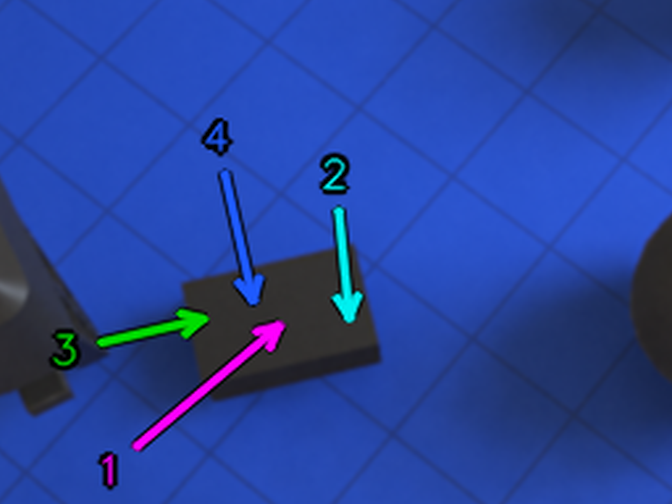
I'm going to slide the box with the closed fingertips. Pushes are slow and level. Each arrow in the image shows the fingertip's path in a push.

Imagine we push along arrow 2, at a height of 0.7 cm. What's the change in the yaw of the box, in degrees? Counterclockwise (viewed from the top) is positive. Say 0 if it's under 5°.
-37
